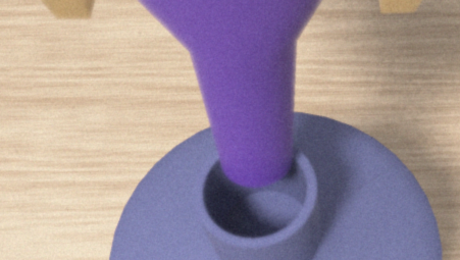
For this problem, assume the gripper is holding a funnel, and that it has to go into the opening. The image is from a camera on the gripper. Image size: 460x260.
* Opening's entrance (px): [254, 189]
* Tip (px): [256, 159]
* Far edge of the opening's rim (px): [243, 146]
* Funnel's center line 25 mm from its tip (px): [242, 35]
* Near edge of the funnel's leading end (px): [264, 186]
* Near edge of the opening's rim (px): [267, 236]
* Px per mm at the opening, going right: 6.1
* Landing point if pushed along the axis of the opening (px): [257, 163]
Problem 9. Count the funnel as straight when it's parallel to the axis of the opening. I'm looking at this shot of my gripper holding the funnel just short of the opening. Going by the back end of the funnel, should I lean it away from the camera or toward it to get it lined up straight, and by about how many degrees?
Toward the camera, 10°
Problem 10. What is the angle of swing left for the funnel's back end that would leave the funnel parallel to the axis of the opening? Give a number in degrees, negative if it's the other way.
5
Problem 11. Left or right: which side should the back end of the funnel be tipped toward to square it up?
Left
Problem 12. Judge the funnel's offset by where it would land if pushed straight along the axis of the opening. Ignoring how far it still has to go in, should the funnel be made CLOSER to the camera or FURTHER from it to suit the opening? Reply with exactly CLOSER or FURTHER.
CLOSER
